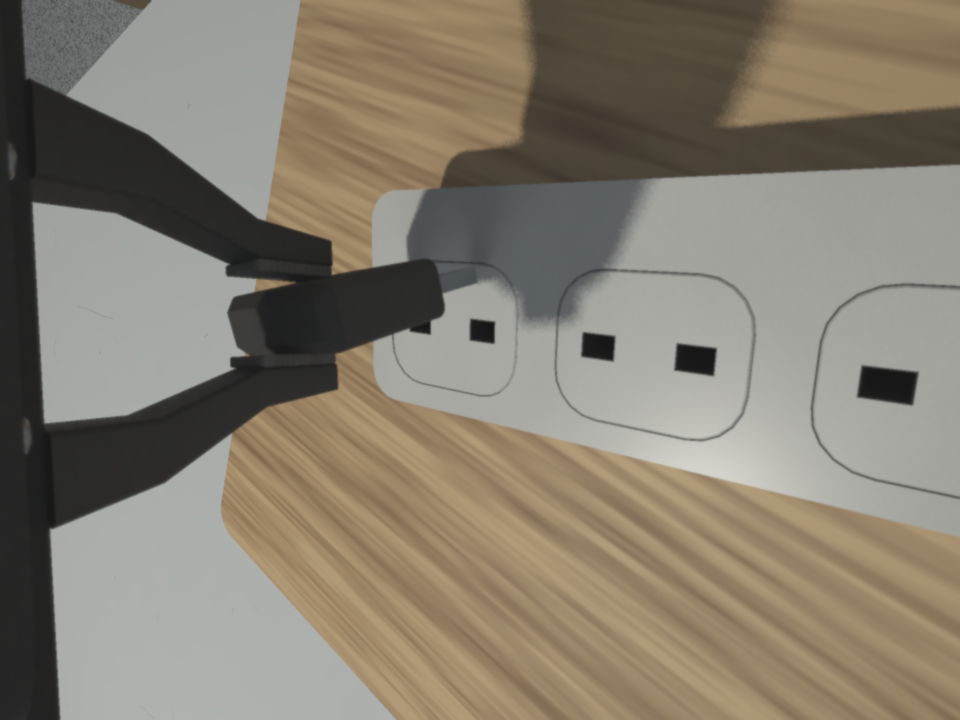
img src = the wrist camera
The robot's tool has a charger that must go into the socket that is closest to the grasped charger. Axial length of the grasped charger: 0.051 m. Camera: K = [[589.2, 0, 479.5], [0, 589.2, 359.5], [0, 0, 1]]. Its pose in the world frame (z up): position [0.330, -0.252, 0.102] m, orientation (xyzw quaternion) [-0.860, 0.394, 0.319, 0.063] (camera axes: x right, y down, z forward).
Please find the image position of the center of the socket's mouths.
[449, 326]
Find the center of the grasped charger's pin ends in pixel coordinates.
[436, 280]
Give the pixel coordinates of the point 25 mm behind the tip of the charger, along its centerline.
[366, 299]
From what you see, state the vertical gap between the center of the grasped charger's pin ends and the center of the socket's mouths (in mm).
3.7
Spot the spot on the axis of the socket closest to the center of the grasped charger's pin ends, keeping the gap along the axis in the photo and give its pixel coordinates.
[440, 328]
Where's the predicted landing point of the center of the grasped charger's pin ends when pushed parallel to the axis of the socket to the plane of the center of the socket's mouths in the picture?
[445, 279]
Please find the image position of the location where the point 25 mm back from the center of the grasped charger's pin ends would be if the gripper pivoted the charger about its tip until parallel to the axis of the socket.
[365, 284]
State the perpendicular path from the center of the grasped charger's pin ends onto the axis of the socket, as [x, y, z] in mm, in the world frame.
[-9.2, -8.9, 0.0]
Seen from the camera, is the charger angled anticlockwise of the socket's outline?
Yes
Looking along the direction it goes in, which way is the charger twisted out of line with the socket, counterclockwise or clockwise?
It's twisted 9° counterclockwise out of line.
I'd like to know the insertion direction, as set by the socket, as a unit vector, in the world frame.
[0.00, 0.00, -1.00]
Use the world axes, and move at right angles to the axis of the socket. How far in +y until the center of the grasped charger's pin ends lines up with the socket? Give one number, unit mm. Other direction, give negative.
-8.9
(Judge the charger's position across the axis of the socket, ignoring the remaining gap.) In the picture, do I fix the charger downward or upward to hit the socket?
Fix it downward in the picture.
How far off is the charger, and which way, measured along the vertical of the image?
12.8 mm toward the top
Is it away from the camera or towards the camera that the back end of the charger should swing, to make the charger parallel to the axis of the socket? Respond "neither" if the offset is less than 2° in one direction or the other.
neither
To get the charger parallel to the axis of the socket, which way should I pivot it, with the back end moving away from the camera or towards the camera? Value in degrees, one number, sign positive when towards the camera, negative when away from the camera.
1
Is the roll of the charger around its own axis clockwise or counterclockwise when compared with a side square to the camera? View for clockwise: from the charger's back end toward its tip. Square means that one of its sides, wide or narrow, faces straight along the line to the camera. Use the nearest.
Clockwise
